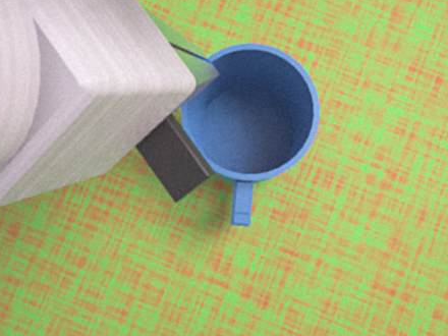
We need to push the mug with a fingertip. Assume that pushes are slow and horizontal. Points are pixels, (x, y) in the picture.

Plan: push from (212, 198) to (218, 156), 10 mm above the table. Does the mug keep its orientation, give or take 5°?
No
